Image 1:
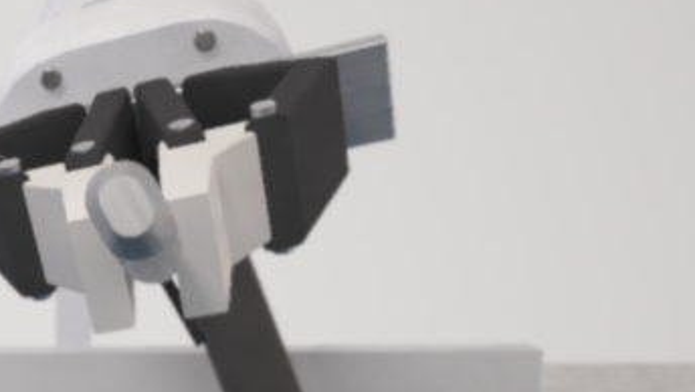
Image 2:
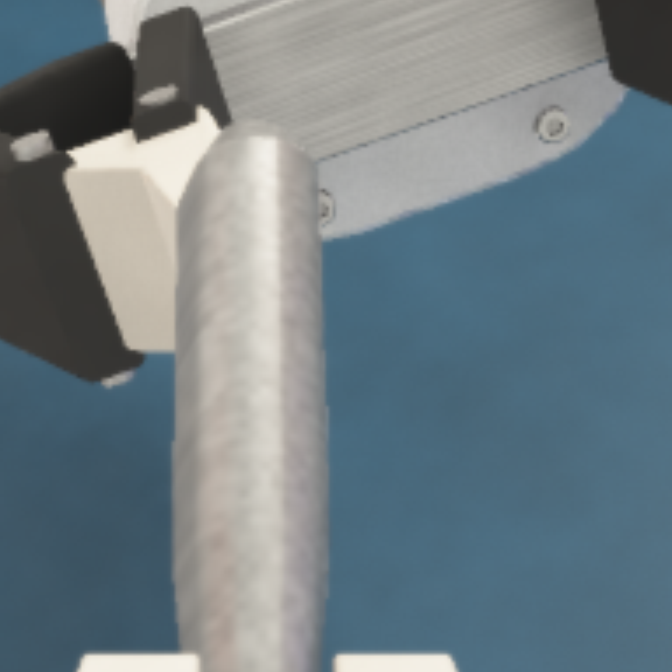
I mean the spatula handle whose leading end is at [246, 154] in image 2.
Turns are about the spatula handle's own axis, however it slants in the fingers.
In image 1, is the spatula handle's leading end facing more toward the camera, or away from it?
toward
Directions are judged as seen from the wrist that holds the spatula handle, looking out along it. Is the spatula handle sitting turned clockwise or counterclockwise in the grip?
clockwise
